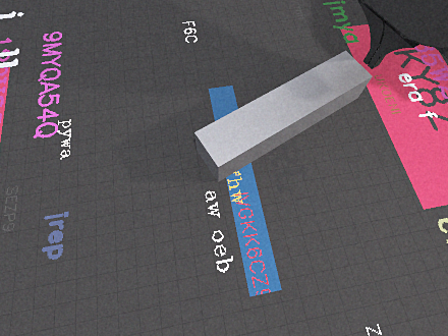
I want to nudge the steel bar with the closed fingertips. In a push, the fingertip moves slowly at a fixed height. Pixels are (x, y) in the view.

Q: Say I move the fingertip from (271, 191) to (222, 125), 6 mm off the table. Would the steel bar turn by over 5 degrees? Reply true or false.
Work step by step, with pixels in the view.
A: In the view, it goes mostly up.
The center of mass is at (284, 113). Projected to the push's height, it's at (283, 118).
The push's line passes left of the center of mass.
Pushing up, left of the center of mass, turns it clockwise.
Answer: true
